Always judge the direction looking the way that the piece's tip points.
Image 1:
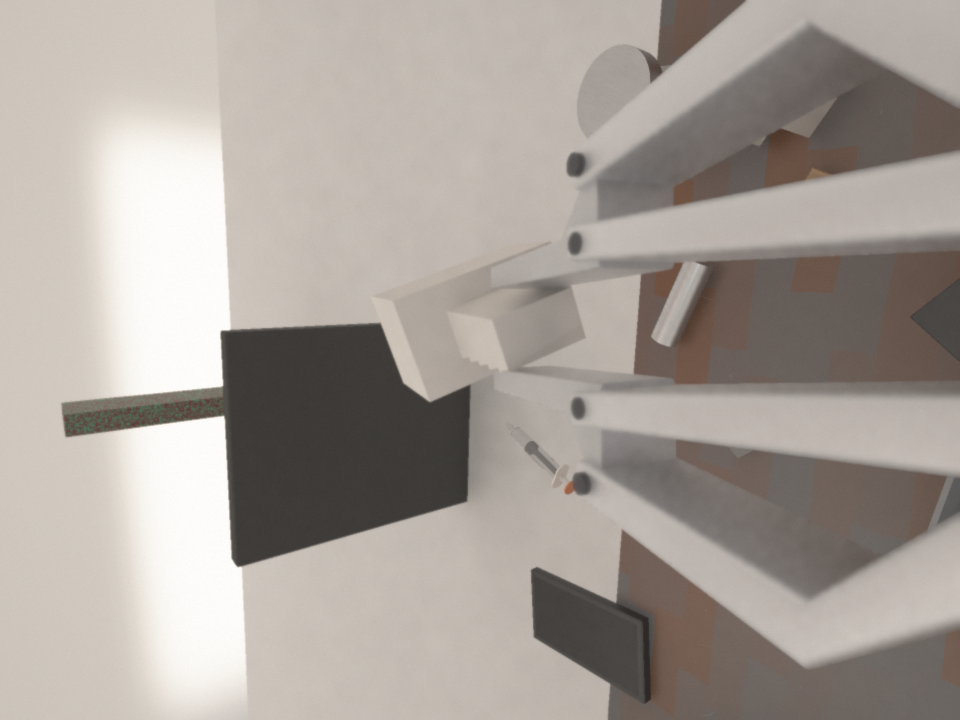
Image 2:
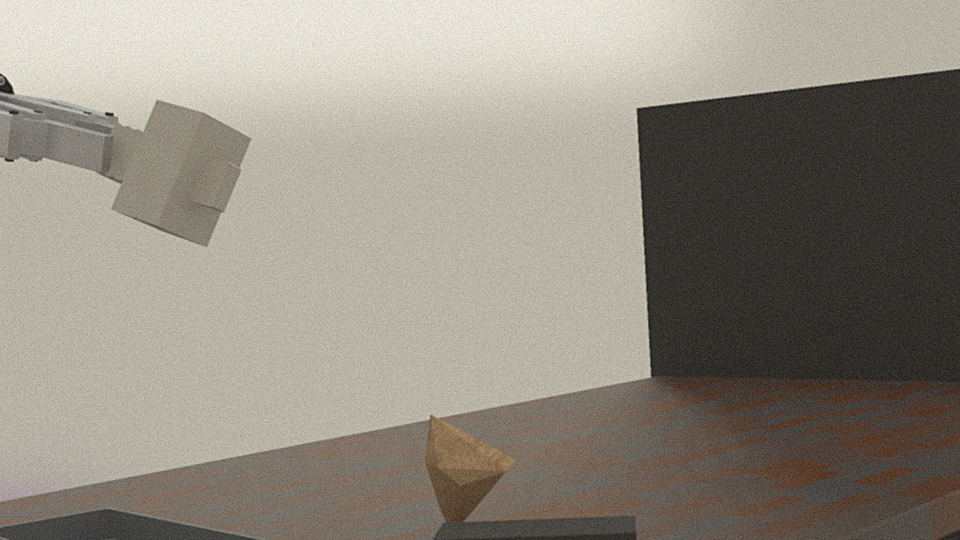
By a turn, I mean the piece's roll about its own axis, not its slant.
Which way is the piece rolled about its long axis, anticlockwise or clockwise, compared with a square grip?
Anticlockwise
